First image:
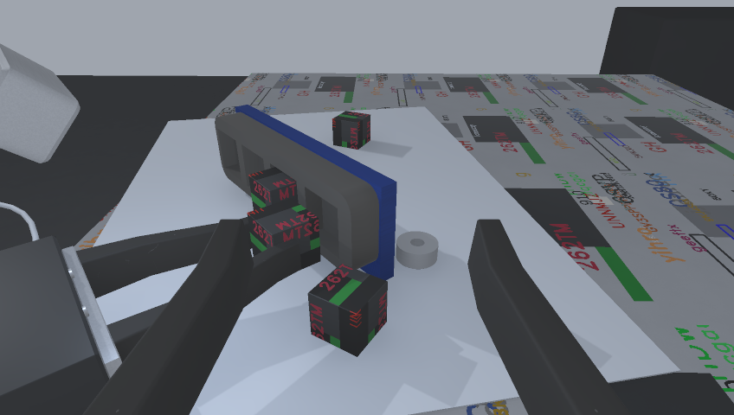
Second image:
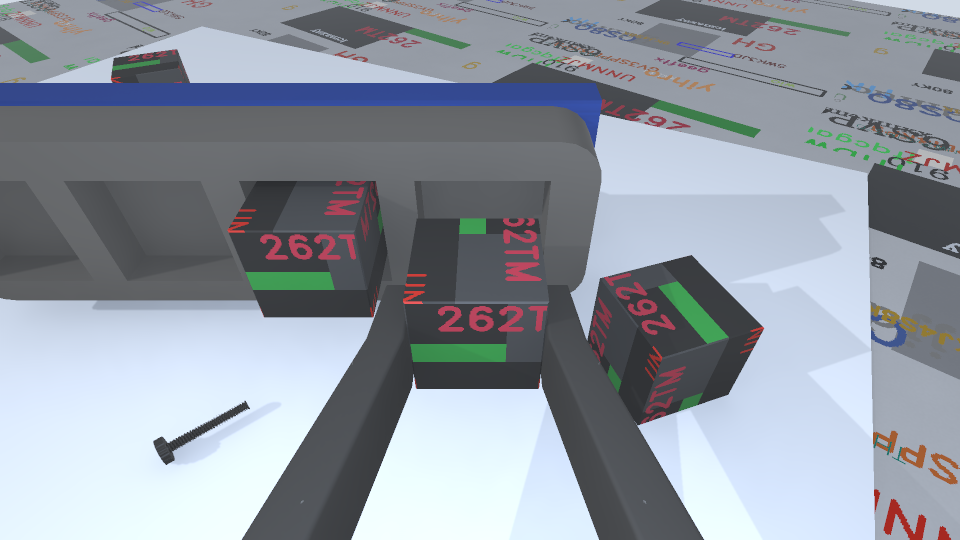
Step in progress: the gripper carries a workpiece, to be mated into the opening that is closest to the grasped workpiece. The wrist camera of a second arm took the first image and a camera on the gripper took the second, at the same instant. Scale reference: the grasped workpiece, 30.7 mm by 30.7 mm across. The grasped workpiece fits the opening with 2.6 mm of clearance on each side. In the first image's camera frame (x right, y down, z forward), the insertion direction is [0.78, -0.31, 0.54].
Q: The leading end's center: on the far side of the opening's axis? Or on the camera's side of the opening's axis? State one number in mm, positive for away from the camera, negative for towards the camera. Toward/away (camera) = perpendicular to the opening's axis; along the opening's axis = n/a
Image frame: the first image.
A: 1.9
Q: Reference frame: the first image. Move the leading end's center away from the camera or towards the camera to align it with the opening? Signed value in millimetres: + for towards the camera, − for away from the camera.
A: 1.9
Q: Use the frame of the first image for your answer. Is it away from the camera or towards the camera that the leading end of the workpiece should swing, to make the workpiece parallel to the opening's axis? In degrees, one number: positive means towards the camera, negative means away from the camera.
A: 0
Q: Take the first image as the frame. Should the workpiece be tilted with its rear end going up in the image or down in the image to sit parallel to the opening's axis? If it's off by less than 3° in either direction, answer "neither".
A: neither
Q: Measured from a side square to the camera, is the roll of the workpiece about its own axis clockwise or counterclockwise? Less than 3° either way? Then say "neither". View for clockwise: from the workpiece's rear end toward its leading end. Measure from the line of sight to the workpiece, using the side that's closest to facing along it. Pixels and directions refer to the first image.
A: Clockwise
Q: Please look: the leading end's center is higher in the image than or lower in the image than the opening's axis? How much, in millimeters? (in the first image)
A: Lower, 0.5 mm
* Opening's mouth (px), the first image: (321, 222)
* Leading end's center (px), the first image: (306, 229)
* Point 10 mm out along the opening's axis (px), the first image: (308, 227)
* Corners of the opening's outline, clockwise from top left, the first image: (304, 186), (337, 208), (339, 258), (308, 234)
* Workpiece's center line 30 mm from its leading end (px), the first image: (262, 246)
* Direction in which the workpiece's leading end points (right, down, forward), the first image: [0.78, -0.30, 0.54]
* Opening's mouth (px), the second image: (482, 235)
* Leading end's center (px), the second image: (478, 263)
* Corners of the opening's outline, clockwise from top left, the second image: (414, 181), (551, 181), (541, 280), (424, 280)
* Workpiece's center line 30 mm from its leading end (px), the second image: (476, 349)
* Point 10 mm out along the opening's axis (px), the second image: (482, 257)
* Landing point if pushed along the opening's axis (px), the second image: (478, 239)
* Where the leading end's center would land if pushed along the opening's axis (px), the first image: (320, 223)
